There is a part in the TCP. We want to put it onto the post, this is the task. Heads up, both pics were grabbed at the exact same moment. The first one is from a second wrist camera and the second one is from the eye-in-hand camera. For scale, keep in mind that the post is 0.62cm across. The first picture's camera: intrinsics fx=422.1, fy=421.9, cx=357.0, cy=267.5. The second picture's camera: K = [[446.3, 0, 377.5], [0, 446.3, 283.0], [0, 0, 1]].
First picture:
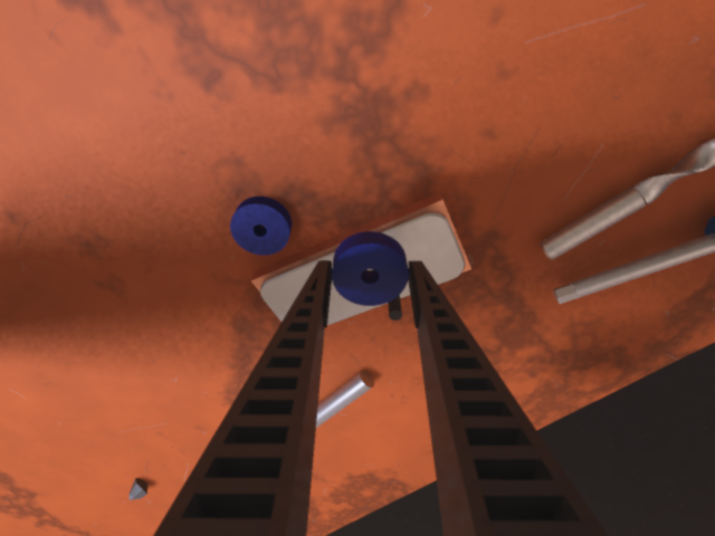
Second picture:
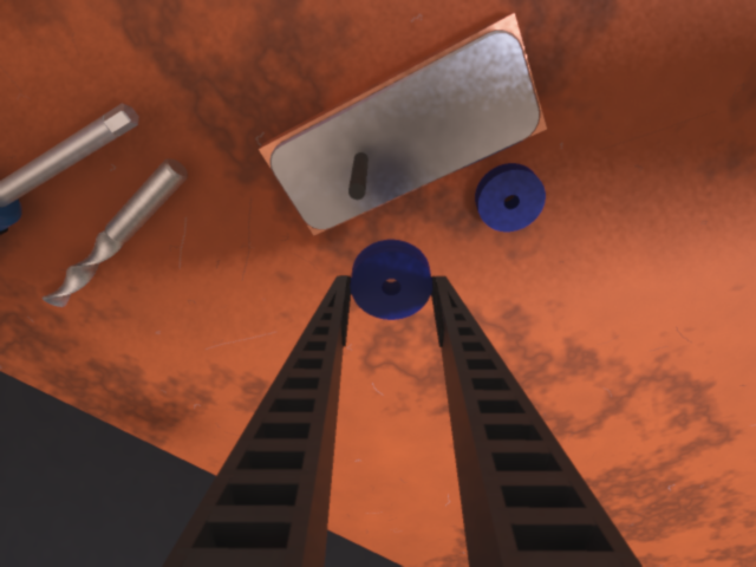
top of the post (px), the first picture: (395, 315)
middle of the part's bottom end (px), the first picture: (369, 262)
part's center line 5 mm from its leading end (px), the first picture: (369, 269)
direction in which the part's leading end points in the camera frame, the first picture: [0.01, -0.57, 0.82]
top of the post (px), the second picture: (356, 191)
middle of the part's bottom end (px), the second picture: (391, 273)
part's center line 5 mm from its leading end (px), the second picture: (391, 280)
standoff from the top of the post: 3.8 mm
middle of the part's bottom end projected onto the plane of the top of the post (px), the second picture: (390, 268)
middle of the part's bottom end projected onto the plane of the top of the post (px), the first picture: (369, 257)
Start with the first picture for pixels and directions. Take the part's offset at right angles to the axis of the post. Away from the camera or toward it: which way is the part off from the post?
toward
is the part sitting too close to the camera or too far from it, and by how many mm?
too close to the camera, 33.0 mm
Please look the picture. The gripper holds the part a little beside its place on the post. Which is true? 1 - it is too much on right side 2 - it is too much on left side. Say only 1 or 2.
2
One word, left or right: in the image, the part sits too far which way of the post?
left
